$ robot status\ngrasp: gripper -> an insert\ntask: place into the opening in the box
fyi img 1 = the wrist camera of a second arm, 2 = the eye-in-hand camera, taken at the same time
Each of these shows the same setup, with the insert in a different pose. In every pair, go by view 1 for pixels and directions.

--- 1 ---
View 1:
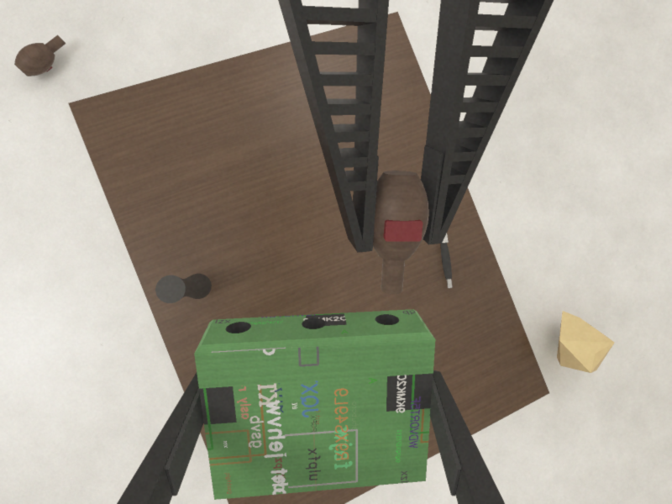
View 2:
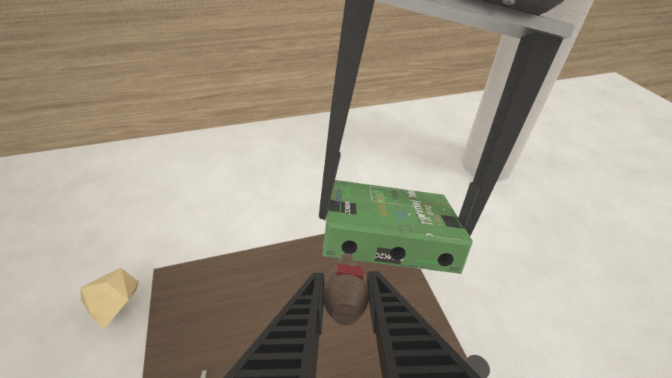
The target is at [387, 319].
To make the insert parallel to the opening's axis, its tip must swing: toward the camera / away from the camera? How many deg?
Toward, 2 degrees
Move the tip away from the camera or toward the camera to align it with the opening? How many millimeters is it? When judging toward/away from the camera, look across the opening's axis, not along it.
Toward, 0.5 mm
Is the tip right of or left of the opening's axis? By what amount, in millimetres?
Right, 1.3 mm

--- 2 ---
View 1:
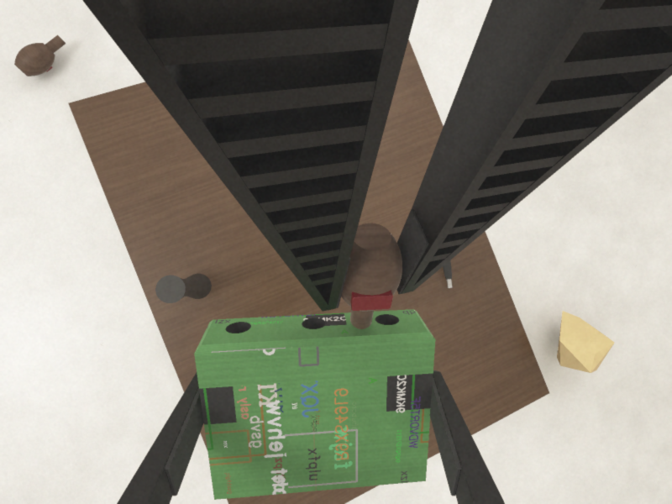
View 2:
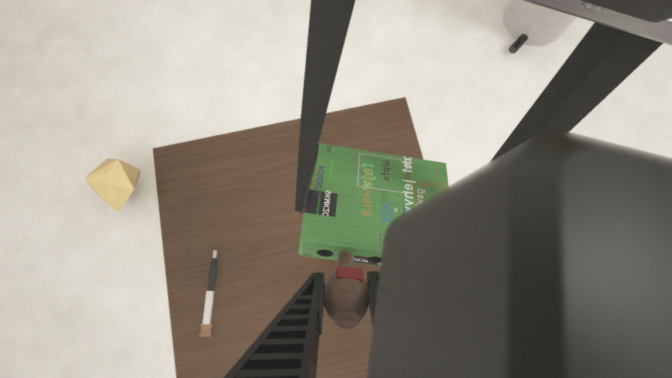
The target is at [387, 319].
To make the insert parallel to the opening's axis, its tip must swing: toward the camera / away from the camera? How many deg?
Toward, 29 degrees
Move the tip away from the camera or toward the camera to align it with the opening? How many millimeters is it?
Away, 4.9 mm
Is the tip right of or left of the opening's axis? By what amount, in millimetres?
Left, 8.7 mm

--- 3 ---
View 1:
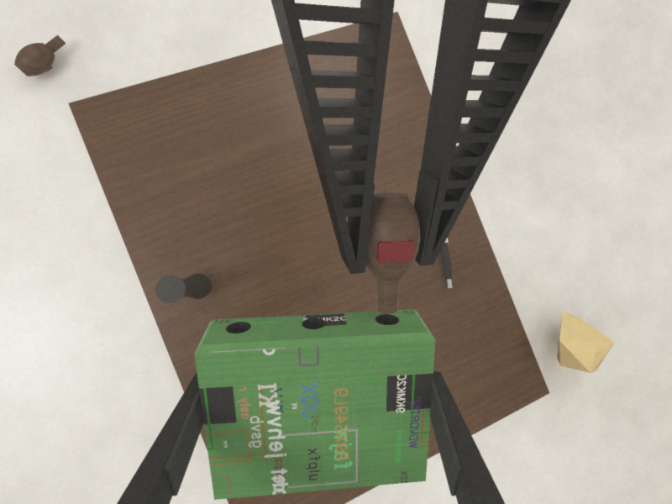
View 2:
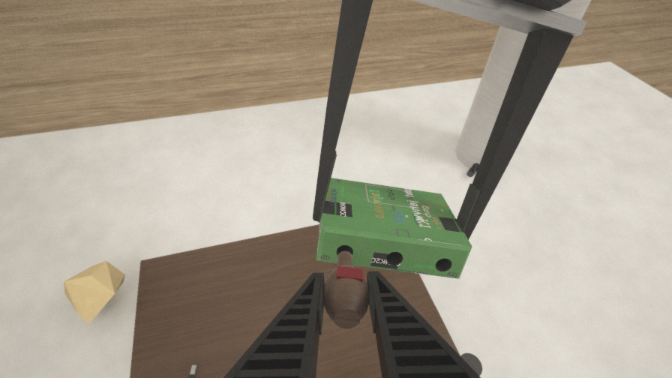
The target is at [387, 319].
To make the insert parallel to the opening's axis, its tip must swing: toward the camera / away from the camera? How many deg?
0 degrees
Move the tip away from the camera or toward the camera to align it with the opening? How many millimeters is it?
0.0 mm
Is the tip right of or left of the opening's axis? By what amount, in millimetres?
0.0 mm
